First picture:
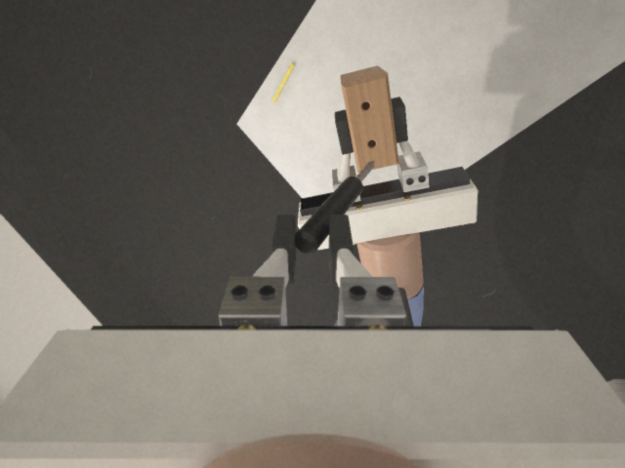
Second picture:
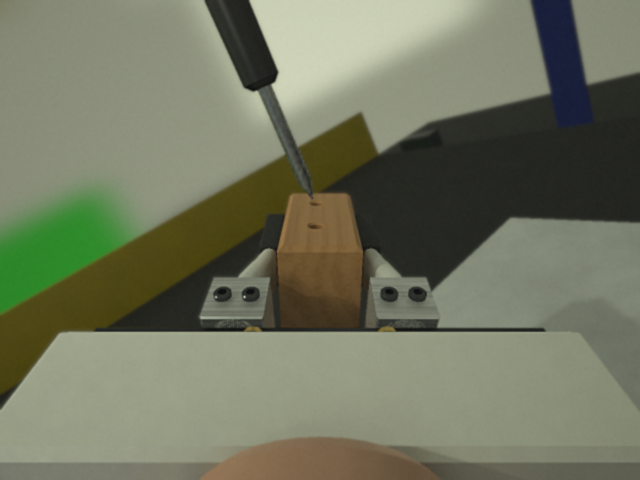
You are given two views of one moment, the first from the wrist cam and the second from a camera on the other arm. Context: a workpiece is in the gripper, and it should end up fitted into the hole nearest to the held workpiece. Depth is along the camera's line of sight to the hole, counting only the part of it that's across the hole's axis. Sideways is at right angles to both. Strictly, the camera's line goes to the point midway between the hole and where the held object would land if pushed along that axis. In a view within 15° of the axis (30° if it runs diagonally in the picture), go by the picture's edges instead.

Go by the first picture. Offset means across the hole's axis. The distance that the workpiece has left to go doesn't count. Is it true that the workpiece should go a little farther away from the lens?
No

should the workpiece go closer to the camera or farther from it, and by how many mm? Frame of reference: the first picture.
closer to the camera, 6.6 mm

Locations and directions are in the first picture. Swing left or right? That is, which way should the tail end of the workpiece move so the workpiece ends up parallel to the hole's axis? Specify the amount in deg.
22° right

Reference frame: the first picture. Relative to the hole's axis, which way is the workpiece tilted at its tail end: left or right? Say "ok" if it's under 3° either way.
left

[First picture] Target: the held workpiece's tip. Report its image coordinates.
[374, 161]

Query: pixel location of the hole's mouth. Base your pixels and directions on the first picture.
[372, 144]

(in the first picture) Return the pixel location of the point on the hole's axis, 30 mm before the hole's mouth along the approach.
[377, 158]

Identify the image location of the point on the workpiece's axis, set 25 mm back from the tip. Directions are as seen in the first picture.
[361, 176]

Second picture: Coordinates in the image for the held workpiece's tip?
[312, 198]

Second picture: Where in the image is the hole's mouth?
[315, 225]

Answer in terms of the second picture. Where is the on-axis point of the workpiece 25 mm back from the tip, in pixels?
[280, 124]

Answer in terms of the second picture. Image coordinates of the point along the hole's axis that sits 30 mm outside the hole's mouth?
[315, 139]

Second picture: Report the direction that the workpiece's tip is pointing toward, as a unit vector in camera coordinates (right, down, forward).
[0.38, 0.85, 0.38]

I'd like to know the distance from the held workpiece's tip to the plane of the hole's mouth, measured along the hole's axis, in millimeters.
12.4

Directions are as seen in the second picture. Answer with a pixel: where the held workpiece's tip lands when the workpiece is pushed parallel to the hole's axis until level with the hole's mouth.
[312, 233]

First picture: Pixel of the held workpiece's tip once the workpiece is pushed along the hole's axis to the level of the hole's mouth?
[372, 155]

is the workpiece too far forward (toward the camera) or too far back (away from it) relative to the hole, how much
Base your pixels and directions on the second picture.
too far forward, 6.8 mm

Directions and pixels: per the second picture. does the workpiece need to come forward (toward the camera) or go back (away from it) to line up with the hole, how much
back, 6.8 mm
